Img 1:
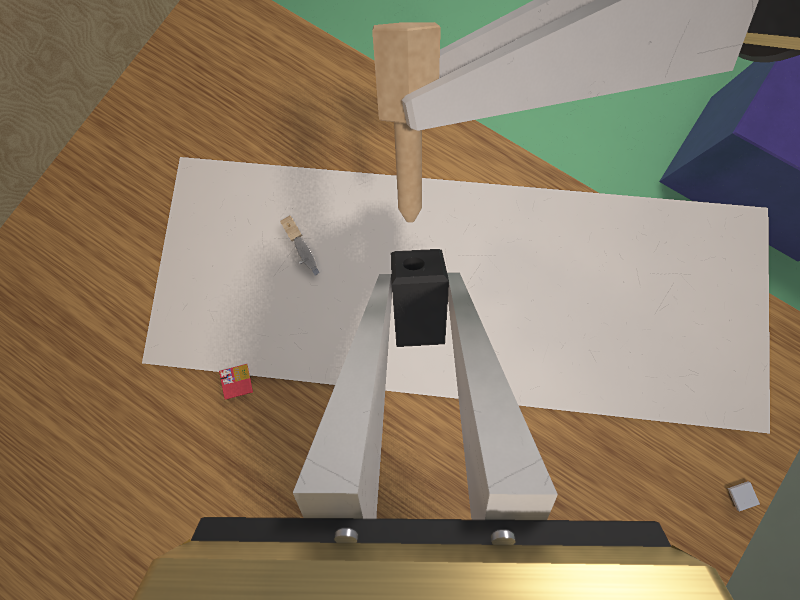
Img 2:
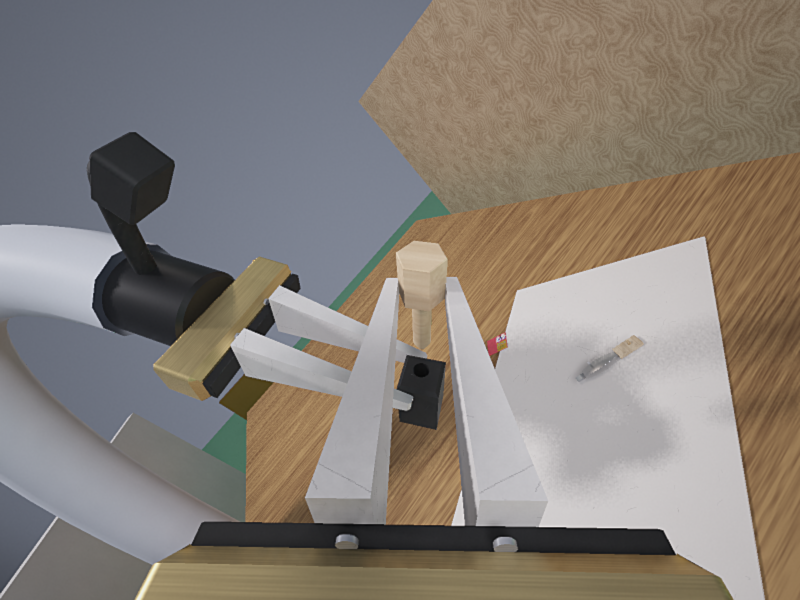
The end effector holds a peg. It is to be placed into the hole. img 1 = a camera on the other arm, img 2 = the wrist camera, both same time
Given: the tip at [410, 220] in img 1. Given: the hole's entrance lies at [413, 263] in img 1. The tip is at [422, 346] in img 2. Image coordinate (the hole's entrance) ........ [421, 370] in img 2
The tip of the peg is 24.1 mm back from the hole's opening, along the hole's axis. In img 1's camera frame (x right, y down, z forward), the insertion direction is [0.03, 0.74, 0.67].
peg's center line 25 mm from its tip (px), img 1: [408, 166]
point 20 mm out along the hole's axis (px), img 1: [412, 228]
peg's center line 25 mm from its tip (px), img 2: [421, 319]
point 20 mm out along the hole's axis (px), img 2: [421, 352]
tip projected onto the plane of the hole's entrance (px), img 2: [422, 368]
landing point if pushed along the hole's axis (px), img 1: [411, 263]

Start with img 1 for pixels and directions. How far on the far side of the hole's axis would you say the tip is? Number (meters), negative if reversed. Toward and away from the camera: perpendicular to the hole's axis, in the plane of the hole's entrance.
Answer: +0.0003

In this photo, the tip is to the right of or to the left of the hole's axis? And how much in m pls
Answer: left, 0.0011 m

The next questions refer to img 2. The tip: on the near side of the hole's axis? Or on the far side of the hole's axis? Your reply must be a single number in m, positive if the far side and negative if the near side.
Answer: +0.0010
